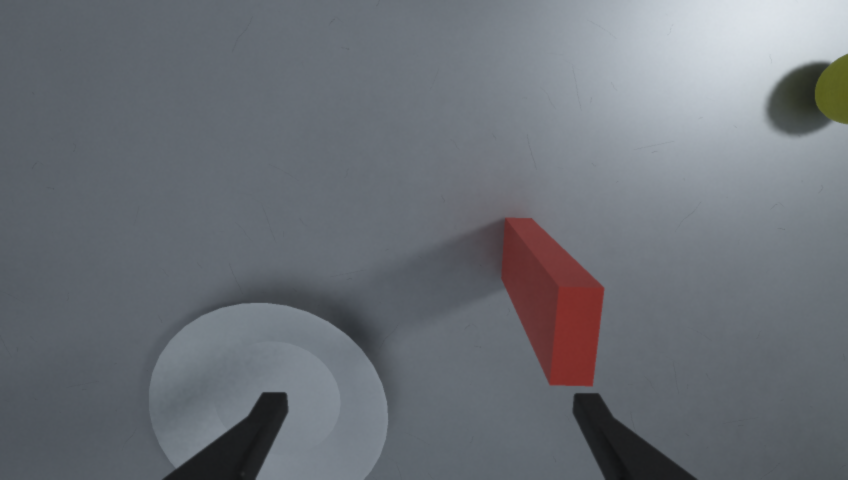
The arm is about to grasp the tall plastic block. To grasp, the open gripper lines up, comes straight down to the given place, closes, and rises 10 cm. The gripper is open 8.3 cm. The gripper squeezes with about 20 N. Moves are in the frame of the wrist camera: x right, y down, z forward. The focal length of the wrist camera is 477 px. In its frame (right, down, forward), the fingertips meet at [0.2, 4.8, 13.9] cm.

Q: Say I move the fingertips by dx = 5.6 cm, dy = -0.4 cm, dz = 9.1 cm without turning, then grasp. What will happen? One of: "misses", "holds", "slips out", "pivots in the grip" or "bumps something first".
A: holds
